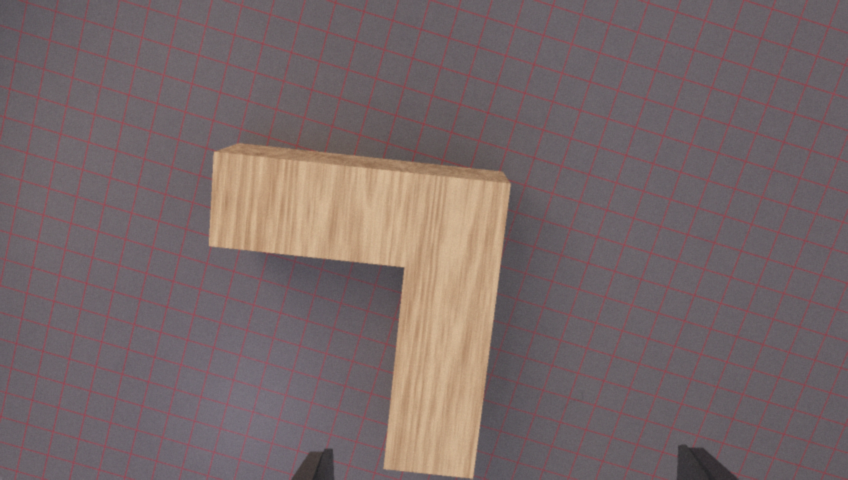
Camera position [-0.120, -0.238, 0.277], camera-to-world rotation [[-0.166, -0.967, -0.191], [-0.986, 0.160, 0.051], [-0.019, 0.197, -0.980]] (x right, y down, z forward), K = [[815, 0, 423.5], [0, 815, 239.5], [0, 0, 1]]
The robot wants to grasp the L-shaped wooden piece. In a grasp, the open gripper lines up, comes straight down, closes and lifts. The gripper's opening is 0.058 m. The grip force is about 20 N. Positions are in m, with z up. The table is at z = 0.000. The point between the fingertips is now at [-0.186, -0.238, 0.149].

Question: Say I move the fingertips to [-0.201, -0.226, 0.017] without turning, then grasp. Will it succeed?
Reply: Yes.

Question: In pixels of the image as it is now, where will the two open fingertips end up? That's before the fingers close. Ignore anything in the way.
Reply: [358, 327] and [532, 325]
